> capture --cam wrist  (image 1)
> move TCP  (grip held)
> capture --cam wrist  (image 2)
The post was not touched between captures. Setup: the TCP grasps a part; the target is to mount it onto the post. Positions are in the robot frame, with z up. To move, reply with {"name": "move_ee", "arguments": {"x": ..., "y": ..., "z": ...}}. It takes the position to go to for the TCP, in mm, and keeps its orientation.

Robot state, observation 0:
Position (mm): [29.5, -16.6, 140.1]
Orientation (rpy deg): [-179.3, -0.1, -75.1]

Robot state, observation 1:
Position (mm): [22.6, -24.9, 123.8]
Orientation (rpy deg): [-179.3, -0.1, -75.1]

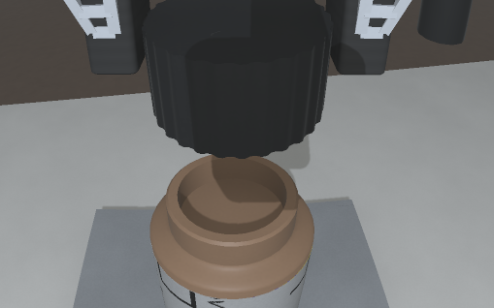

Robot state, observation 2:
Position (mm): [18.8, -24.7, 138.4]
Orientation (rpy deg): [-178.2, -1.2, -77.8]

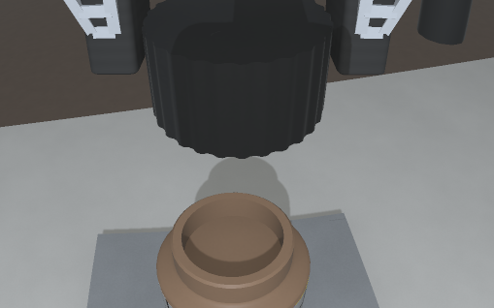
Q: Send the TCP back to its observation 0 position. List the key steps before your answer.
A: Now at [18.8, -24.7, 138.4]
Move by [10.7, 8.1, 1.7]
x: 18.8 + 10.7 = 29.5
y: -24.7 + 8.1 = -16.6
z: 138.4 + 1.7 = 140.1
Answer: {"name": "move_ee", "arguments": {"x": 29.5, "y": -16.6, "z": 140.1}}
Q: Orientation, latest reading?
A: [-178.2, -1.2, -77.8]
